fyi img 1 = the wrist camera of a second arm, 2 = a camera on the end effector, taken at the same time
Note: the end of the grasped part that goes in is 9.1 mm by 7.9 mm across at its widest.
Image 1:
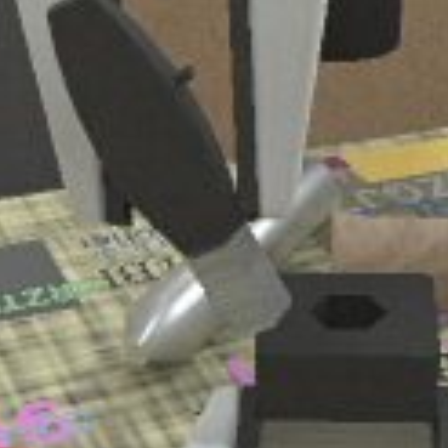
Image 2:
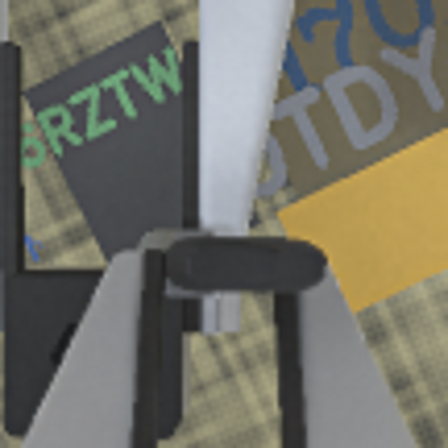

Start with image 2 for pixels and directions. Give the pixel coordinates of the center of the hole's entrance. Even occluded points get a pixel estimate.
(88, 357)
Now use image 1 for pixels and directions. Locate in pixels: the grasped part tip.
(259, 315)
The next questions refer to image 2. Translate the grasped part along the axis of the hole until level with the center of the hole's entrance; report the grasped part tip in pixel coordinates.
(167, 259)
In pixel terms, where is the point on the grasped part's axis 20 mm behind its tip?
(219, 264)
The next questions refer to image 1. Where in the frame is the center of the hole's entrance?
(347, 311)
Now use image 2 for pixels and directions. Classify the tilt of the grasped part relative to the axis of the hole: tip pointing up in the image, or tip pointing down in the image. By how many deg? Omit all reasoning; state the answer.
2.6 degrees down
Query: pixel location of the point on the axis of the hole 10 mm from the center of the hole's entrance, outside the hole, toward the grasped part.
(76, 366)
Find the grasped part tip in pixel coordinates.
(161, 262)
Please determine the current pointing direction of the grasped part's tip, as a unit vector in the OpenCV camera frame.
[-0.34, -0.03, 0.94]
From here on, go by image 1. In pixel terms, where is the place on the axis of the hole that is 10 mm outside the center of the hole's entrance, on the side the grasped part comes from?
(348, 242)
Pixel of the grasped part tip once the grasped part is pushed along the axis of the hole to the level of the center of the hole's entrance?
(261, 362)
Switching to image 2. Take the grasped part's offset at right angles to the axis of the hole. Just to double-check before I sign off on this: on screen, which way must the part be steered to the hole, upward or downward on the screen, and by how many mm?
Downward, 13 mm
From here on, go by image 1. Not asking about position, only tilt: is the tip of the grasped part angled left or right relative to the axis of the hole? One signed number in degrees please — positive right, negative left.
25.7
